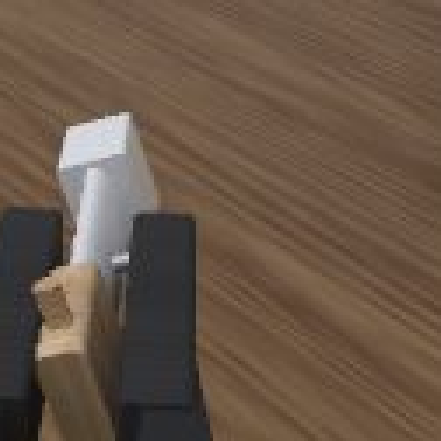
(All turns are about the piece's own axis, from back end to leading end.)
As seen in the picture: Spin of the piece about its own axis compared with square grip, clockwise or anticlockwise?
Anticlockwise
